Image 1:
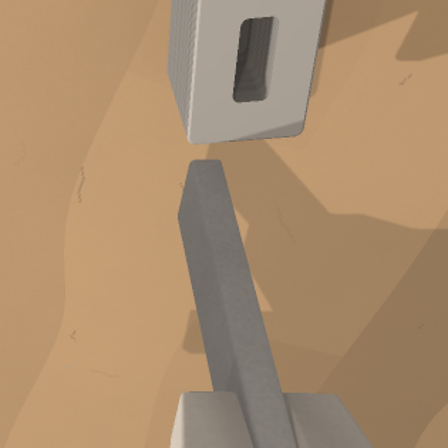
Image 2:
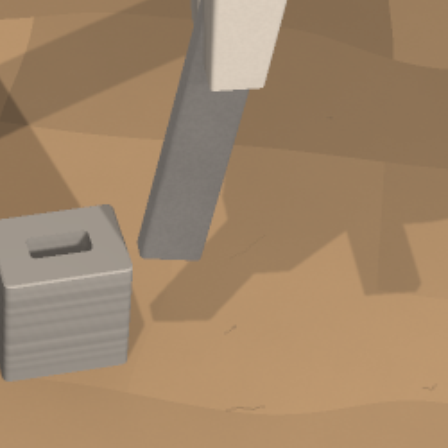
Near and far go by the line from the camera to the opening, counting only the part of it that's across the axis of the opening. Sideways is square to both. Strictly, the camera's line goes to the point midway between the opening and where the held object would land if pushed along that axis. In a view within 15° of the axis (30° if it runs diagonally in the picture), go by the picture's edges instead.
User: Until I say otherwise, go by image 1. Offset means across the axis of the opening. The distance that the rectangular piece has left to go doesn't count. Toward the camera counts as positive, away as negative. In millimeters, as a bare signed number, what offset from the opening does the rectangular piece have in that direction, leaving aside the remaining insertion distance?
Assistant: -15.4
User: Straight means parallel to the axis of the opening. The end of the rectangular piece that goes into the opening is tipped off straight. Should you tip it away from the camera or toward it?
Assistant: away
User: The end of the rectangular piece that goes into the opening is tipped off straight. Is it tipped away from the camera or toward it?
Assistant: toward
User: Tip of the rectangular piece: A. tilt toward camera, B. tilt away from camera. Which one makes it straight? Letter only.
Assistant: B
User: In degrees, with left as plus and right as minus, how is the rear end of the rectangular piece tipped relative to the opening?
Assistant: +3°
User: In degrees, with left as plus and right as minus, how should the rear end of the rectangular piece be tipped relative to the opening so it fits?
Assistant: -3°
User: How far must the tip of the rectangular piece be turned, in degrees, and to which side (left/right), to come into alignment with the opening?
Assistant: 3 degrees, left
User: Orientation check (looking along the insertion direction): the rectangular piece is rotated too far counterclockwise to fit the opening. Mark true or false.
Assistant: False
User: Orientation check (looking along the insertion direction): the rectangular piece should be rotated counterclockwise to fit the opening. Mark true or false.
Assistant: True
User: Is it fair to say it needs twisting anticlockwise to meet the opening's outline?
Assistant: Yes
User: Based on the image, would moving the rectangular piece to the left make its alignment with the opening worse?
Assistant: Yes
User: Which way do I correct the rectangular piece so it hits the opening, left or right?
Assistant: right
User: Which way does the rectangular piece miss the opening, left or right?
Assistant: left
